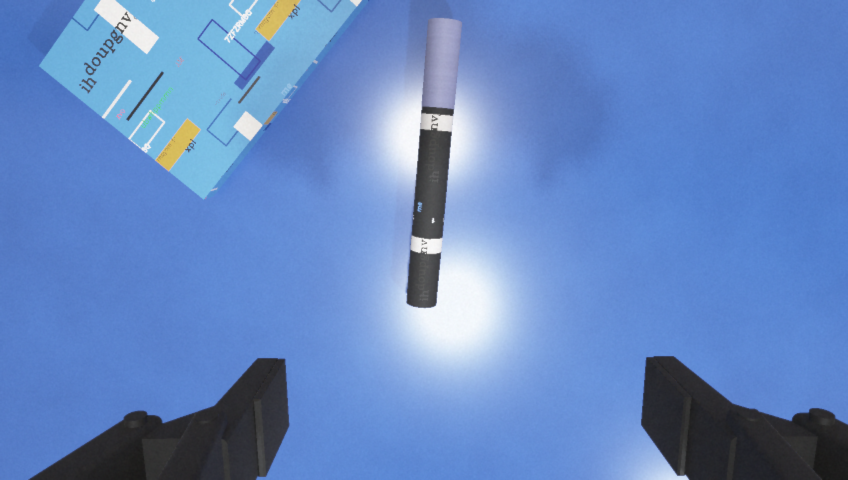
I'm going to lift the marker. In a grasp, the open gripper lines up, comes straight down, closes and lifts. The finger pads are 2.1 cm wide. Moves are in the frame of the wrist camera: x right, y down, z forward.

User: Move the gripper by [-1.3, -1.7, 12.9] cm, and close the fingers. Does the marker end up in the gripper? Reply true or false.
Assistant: false
